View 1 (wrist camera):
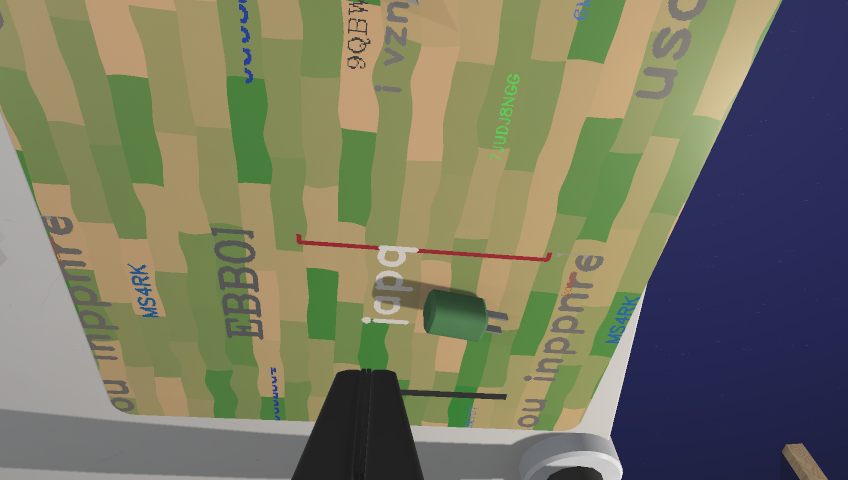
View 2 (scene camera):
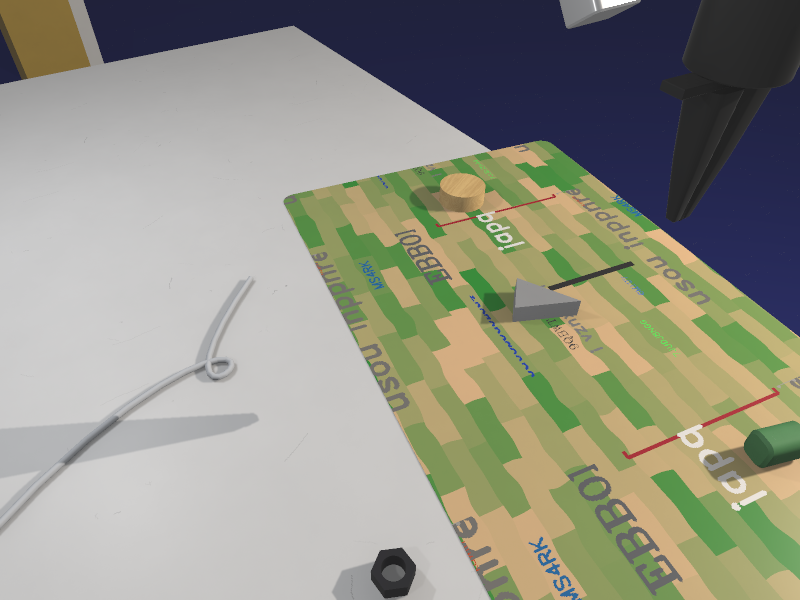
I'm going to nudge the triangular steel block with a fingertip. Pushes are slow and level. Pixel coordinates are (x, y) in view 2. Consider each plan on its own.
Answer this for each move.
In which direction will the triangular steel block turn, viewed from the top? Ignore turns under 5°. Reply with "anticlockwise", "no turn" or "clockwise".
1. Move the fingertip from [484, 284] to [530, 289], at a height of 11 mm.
clockwise
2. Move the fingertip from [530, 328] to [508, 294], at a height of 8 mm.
clockwise
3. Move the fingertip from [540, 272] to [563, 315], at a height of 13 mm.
clockwise
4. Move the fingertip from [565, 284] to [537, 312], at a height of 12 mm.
clockwise
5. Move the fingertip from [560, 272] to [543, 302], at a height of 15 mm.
clockwise
